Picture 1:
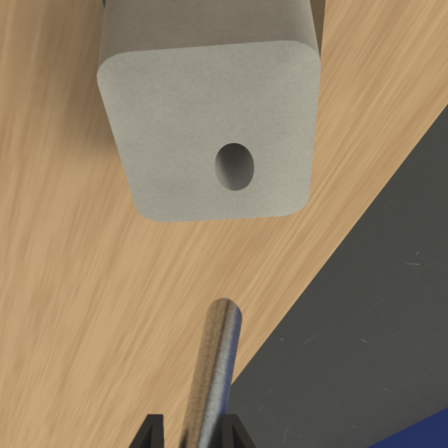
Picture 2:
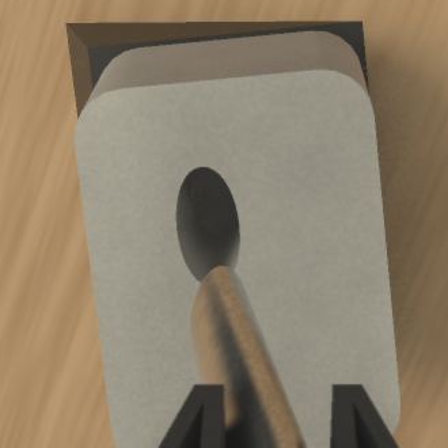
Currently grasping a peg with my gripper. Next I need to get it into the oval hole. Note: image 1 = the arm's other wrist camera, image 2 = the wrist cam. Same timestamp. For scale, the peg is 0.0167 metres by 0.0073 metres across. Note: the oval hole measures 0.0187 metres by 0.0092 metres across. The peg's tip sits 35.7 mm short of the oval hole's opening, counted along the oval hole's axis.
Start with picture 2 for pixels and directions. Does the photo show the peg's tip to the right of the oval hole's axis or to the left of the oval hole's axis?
Right
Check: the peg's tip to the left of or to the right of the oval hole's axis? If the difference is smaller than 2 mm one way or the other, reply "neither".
Right
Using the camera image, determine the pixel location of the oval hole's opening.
(208, 227)
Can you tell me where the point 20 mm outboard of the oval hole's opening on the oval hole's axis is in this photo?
(199, 288)
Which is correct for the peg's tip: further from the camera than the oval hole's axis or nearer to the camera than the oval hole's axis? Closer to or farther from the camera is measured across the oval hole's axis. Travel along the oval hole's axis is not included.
Nearer
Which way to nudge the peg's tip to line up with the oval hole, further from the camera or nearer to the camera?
Further
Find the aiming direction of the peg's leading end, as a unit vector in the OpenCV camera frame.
[-0.21, -0.18, 0.96]
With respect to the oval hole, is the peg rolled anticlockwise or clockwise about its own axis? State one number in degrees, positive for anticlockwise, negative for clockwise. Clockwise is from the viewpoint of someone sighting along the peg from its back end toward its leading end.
-6
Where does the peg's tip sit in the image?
(220, 330)
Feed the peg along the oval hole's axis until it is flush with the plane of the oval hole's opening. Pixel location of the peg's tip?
(231, 213)
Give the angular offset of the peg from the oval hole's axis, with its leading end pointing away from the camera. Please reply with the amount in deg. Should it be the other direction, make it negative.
-1
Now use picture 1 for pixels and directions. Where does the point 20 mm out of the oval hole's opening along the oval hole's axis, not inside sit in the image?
(238, 242)
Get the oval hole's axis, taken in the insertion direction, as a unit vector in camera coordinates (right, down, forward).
[0.00, -0.80, 0.60]
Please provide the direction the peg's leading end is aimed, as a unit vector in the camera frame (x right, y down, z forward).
[0.21, -0.76, 0.62]
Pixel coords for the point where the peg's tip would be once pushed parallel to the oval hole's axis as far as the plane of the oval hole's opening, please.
(219, 173)
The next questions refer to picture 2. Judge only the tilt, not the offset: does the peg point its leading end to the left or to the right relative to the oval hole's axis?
Left
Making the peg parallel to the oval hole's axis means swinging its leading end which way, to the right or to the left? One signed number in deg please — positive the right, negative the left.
12
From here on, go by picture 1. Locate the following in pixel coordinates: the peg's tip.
(224, 315)
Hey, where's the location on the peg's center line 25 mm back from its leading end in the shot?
(199, 442)
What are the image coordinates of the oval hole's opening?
(234, 168)
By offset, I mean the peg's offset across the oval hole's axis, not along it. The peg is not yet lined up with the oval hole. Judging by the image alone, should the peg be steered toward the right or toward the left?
Toward the right
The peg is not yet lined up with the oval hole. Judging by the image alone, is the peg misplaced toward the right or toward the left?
Toward the left
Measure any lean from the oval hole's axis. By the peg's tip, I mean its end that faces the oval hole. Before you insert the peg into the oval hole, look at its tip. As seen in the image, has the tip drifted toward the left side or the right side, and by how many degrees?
The right side, 12 degrees
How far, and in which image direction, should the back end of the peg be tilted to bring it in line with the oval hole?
12° to the right
